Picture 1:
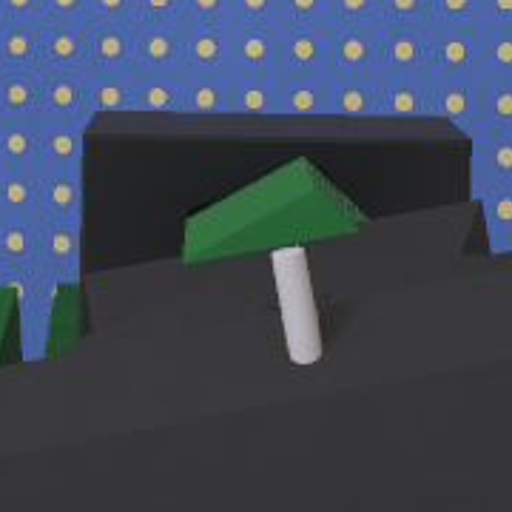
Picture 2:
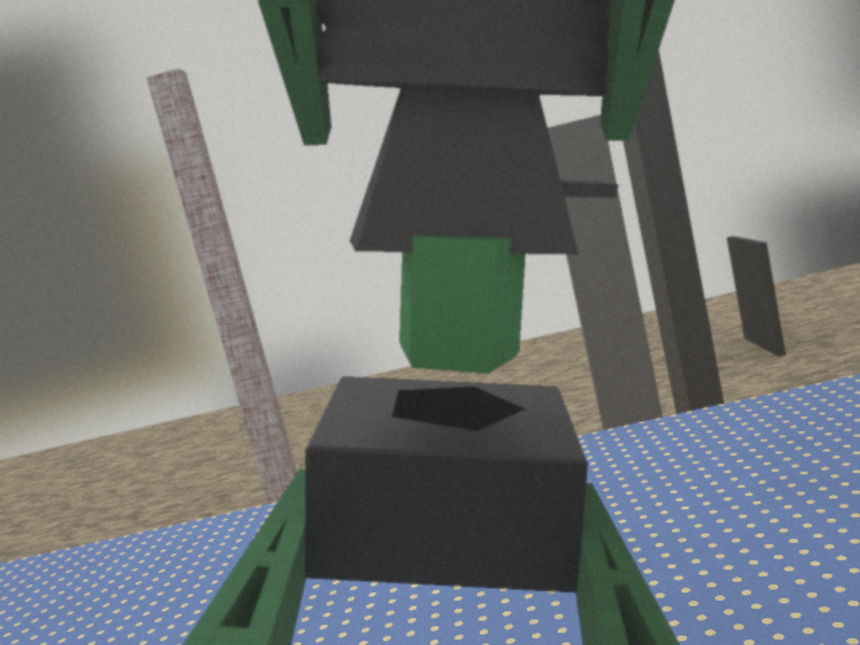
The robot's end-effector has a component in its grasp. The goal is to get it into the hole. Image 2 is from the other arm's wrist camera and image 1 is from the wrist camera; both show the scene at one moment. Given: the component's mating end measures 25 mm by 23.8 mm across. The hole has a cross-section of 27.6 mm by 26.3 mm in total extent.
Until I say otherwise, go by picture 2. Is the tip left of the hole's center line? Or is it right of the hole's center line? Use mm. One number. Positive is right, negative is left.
0.1
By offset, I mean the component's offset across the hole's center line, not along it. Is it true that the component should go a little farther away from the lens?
No
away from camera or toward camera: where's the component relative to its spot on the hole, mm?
away from camera, 3.5 mm
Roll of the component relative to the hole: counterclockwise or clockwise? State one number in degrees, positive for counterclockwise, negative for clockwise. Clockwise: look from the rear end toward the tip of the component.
12
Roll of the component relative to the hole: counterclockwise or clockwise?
Counterclockwise
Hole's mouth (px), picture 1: (283, 278)
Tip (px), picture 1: (287, 264)
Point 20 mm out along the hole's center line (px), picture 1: (290, 316)
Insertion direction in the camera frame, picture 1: [-0.04, -0.01, 1.00]
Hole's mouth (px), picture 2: (453, 405)
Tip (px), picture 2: (456, 357)
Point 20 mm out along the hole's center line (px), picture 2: (458, 307)
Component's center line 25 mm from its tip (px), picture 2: (461, 233)
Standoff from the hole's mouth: 9.1 mm
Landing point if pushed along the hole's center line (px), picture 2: (454, 400)
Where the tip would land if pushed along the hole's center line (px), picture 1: (284, 249)
